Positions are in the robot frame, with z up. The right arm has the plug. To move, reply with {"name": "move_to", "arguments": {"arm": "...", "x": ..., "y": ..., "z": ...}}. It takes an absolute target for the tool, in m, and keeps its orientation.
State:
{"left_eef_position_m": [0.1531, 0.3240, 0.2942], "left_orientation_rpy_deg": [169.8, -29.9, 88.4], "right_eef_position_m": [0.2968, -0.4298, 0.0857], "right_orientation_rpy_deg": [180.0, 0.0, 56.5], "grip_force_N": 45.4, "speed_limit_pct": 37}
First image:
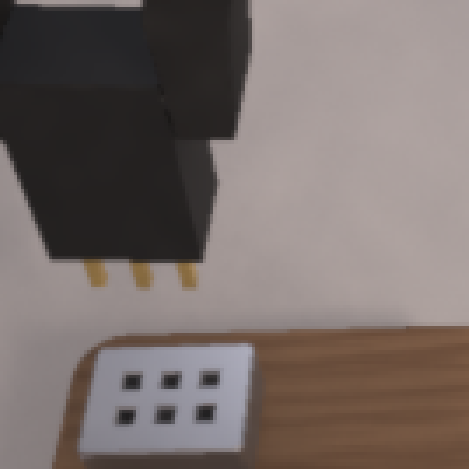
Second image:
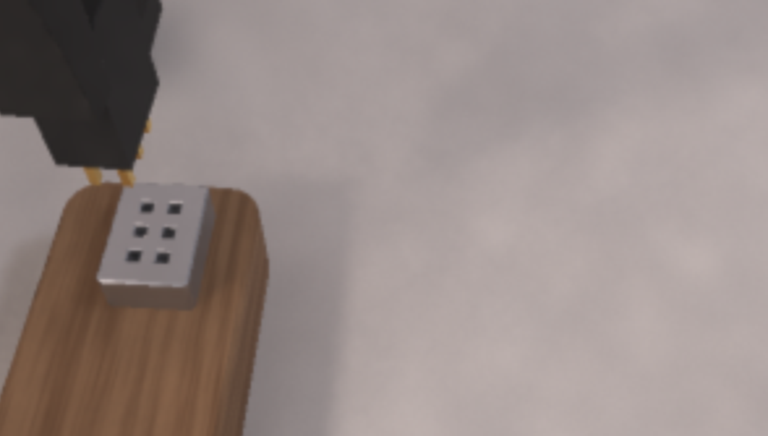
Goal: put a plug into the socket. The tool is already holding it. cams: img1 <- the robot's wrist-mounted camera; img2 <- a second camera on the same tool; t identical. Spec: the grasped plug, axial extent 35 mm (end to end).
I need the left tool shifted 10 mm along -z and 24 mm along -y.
{"name": "move_to", "arguments": {"arm": "left", "x": 0.1531, "y": 0.3000, "z": 0.2842}}
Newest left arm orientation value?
[169.8, -29.9, 88.4]
